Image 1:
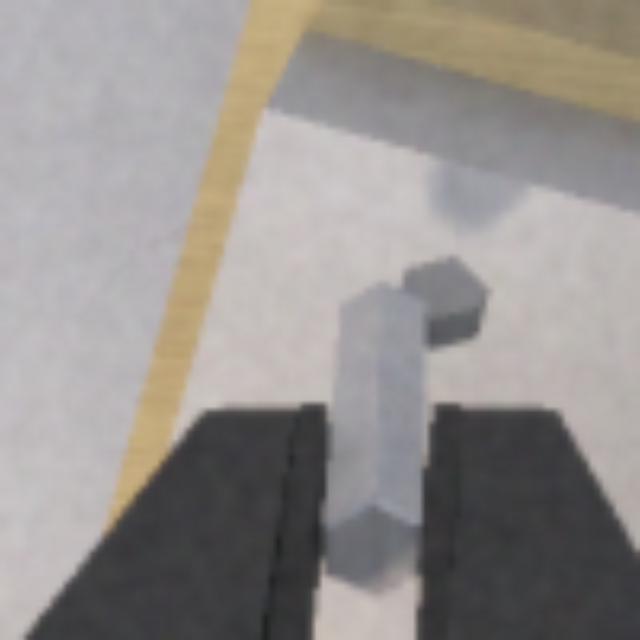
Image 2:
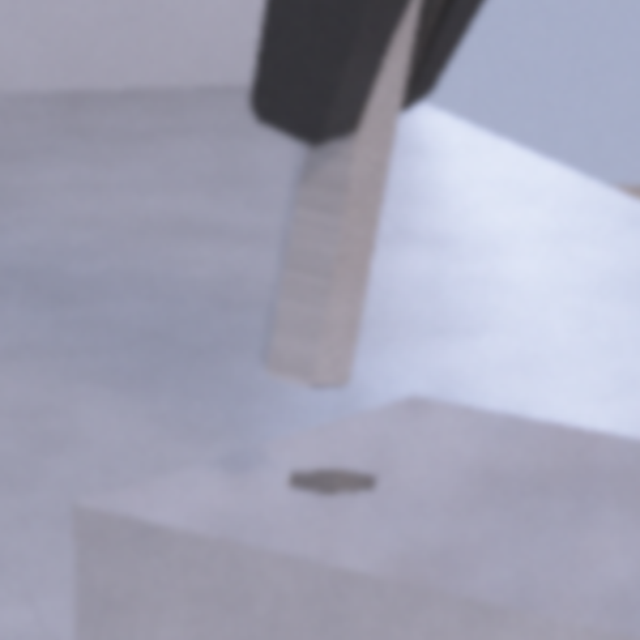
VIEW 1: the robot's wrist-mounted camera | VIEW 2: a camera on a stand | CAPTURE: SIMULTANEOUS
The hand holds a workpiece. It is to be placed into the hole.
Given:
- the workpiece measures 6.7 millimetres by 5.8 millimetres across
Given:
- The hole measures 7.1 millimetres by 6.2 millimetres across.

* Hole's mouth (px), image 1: (441, 303)
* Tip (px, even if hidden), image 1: (383, 323)
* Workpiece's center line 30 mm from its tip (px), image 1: (373, 543)
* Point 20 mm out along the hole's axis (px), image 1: (426, 390)
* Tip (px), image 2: (303, 377)
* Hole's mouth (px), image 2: (331, 481)
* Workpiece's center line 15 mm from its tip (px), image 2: (342, 161)
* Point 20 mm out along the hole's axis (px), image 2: (337, 196)
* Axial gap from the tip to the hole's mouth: 8.1 mm
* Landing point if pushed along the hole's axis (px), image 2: (301, 492)
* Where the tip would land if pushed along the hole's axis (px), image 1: (391, 291)

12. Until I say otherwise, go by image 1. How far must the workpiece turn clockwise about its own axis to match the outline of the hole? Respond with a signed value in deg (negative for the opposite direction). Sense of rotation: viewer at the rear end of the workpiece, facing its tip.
16

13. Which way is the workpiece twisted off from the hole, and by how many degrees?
Counterclockwise, 16°

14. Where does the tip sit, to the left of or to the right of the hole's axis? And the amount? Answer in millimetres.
Left, 3.7 mm

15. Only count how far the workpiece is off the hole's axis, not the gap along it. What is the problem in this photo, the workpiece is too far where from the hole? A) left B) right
A

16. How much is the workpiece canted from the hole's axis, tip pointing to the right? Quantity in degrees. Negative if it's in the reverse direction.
-4

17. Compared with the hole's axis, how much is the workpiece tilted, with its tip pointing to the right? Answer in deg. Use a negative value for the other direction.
-4

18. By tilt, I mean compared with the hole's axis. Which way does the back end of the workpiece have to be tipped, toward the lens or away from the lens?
Toward the lens

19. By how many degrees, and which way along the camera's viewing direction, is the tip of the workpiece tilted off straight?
8° toward the camera
